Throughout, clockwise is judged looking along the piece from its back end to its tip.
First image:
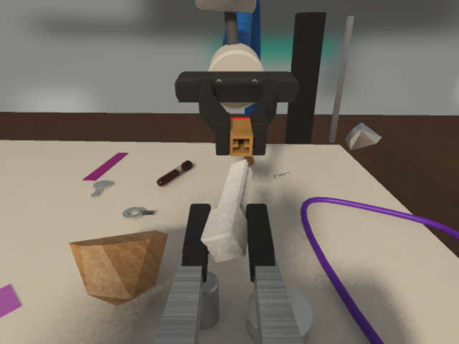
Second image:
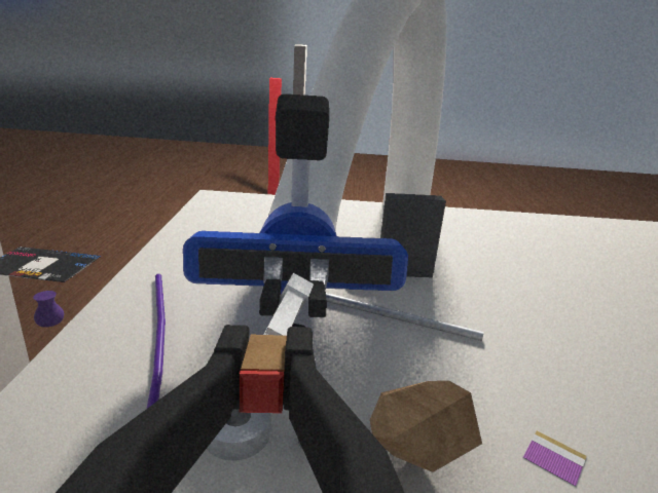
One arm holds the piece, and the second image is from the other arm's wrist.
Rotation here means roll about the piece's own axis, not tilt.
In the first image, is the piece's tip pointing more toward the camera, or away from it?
Away
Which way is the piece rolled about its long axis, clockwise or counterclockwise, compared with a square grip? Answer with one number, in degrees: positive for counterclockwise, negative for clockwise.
26
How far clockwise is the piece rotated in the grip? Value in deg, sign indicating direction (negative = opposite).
-26
